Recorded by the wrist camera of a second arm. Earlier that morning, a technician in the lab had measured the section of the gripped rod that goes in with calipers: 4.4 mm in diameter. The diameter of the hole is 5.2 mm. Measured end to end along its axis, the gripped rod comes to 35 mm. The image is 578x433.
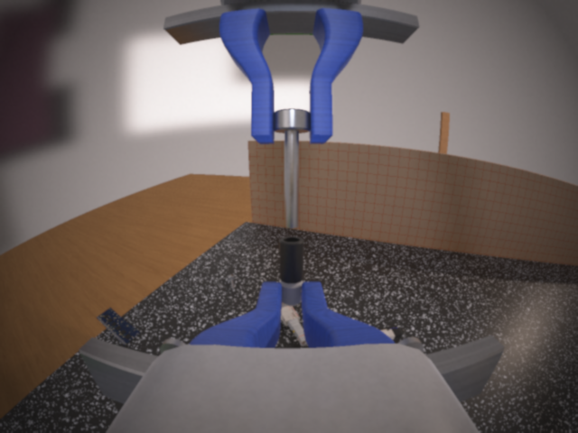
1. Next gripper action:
It's lined up and straight, so guide it straight in.
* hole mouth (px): (291, 239)
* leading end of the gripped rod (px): (291, 226)
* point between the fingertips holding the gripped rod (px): (291, 142)
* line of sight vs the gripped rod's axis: 75 degrees
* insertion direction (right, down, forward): [0.00, 0.98, 0.22]
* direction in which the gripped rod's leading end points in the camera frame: [0.00, 0.98, 0.21]
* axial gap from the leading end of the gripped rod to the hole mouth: 4.5 mm
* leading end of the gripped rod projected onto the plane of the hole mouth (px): (291, 239)
